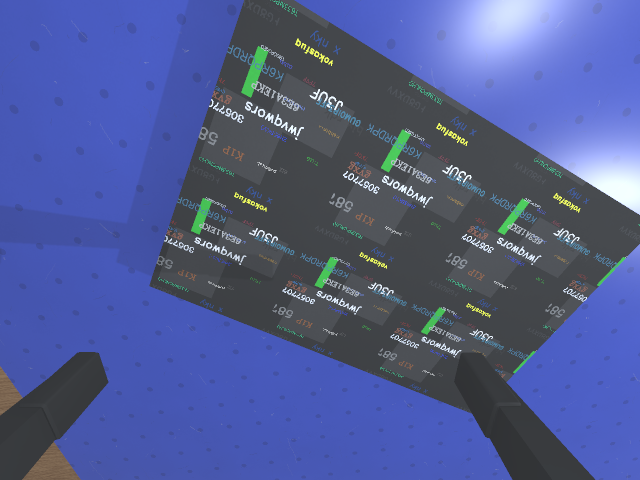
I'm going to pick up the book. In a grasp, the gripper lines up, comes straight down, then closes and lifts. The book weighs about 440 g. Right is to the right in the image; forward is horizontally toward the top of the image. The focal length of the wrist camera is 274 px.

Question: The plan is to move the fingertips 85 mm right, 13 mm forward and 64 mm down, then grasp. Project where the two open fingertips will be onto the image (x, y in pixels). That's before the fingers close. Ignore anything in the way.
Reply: [360, 246] and [566, 247]

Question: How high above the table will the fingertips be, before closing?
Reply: 10 mm

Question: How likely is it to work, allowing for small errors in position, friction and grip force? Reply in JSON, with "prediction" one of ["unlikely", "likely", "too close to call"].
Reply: {"prediction": "unlikely"}

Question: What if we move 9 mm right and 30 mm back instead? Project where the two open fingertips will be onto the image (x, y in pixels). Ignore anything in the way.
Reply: [155, 436] and [467, 435]

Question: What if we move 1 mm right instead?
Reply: [108, 367] and [459, 367]

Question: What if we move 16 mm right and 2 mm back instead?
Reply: [158, 371] and [506, 371]

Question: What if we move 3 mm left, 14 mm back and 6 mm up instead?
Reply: [95, 417] and [449, 416]
